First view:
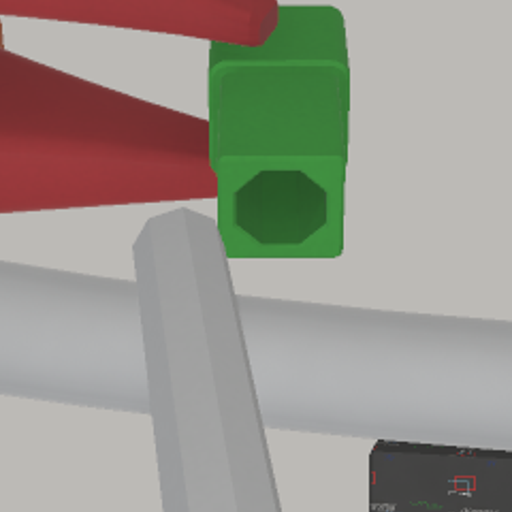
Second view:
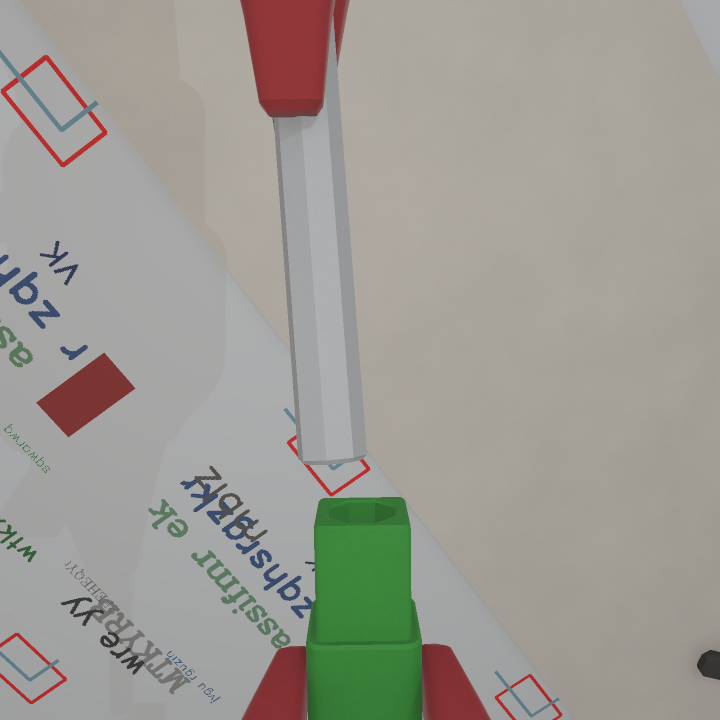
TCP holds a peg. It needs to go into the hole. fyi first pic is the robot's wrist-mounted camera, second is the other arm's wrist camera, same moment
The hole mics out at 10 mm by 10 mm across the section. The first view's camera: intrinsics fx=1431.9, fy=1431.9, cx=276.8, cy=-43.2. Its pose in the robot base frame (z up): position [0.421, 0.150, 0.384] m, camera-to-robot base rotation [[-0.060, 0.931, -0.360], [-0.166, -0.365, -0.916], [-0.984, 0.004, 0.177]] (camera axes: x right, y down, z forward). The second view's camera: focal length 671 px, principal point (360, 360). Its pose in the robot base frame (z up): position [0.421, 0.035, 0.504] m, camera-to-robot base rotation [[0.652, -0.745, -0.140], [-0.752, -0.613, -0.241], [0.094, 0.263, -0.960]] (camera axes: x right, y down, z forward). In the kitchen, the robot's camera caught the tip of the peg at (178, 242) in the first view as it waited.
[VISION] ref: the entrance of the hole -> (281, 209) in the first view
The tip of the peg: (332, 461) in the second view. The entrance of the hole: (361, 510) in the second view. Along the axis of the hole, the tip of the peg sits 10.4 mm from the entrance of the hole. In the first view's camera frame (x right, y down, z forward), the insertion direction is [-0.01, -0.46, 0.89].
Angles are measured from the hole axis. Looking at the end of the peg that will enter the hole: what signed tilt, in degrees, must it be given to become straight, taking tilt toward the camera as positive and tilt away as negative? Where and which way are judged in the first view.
4°
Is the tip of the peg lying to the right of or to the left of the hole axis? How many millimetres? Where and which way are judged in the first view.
11 mm left
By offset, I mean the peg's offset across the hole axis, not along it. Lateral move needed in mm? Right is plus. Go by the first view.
11 mm
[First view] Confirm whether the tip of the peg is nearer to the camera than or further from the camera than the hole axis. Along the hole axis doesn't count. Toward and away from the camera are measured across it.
nearer
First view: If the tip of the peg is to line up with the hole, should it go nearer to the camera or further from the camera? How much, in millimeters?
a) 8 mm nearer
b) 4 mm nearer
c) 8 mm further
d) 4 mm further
d
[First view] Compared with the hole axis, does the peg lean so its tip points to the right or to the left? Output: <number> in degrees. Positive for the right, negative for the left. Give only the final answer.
-8
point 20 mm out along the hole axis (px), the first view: (283, 336)
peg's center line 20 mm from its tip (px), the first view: (199, 371)
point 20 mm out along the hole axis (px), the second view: (359, 380)
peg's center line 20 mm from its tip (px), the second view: (321, 314)
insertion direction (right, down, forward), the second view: [0.02, 0.99, 0.10]
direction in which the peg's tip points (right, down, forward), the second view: [0.08, 1.00, -0.05]
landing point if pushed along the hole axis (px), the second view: (334, 536)
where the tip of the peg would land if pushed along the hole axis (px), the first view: (182, 181)
